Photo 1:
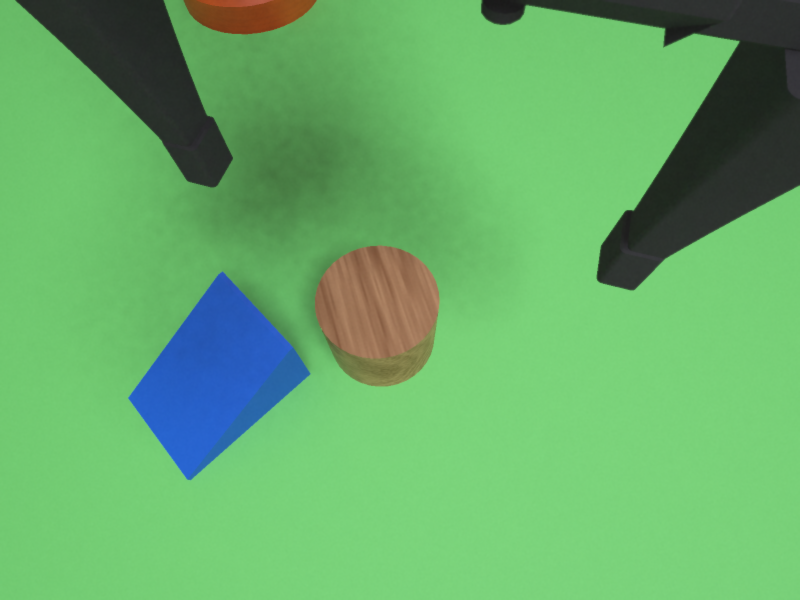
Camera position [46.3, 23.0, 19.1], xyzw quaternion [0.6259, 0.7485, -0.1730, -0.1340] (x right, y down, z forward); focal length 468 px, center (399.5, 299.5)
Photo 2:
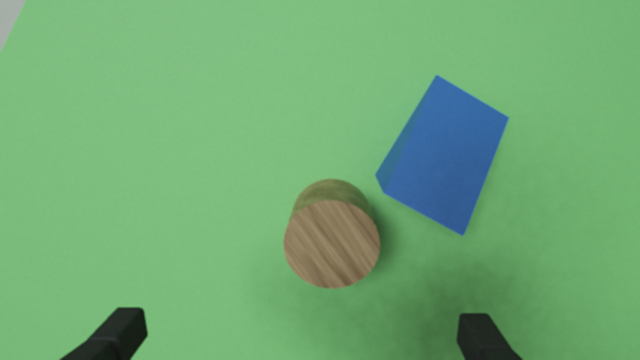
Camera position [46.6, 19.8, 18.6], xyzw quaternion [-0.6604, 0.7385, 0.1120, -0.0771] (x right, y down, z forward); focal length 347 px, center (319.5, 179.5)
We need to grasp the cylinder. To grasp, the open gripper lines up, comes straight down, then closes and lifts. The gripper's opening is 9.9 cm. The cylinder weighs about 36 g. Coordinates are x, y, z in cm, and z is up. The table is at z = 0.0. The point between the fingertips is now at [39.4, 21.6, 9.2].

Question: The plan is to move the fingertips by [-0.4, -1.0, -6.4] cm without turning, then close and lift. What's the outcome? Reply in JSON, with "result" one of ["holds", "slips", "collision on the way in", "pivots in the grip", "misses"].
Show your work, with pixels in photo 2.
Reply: Open fingertips: [234, 242] and [433, 244]
Their height above the table: 2.8 cm
Way in: clear.
The fingers overlap it by 0.9 cm from their tips.
Width at the pads: 4.4 cm
Once gripped, the pads press on it head-on.
Weight: about 36 g
Center of mass: [331, 230], 0.3 cm horizontally from the middle of where it's gripped
The pads can hold that.
Answer: {"result": "holds"}

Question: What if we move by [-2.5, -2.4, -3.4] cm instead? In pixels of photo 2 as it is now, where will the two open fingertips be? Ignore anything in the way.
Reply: [254, 314] and [487, 318]

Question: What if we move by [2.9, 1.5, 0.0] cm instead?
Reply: [75, 243] and [403, 246]

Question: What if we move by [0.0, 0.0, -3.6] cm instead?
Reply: [190, 265] and [427, 268]

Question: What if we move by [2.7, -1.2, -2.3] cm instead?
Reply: [194, 213] and [469, 215]

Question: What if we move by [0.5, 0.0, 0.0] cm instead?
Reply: [143, 308] and [457, 313]

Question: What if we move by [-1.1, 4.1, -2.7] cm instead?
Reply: [90, 309] and [330, 313]

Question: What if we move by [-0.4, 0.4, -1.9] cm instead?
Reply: [165, 297] and [429, 302]
